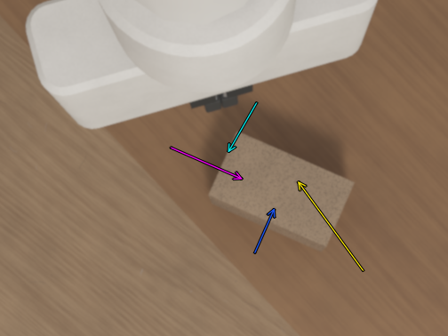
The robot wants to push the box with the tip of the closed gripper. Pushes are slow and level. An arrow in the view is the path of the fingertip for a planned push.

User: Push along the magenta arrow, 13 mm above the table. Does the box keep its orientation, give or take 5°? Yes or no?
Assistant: Yes
